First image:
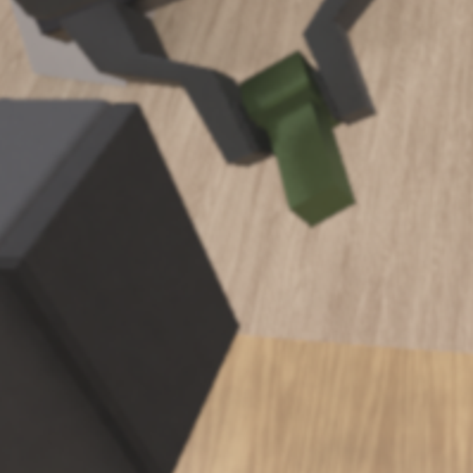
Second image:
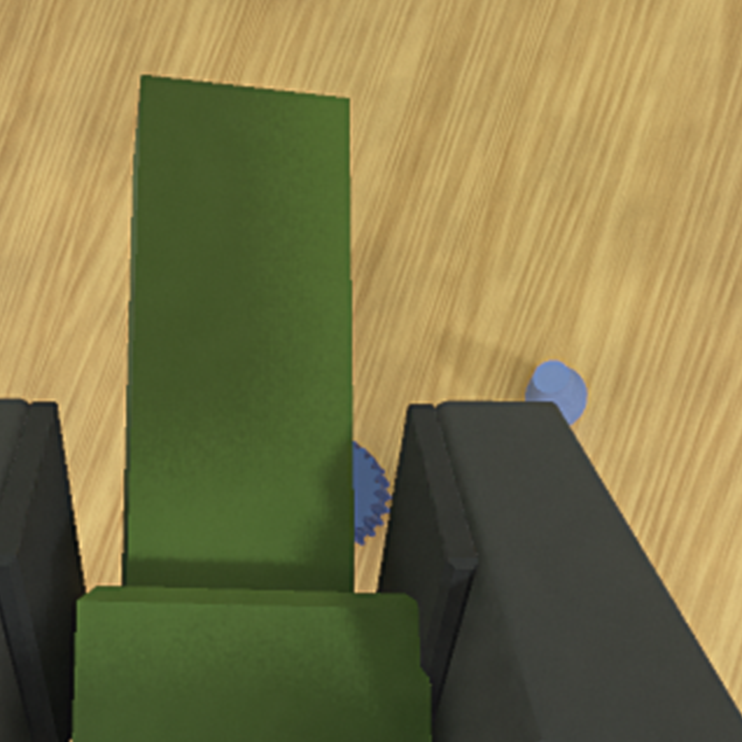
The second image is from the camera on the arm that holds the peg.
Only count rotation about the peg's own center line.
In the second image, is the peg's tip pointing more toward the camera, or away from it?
away

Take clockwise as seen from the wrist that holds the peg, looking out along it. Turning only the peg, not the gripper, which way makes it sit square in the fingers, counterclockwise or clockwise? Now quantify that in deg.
9 degrees counterclockwise

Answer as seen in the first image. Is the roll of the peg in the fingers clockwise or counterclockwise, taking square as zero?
counterclockwise

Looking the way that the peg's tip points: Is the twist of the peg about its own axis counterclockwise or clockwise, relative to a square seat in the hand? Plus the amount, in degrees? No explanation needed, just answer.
9 degrees clockwise
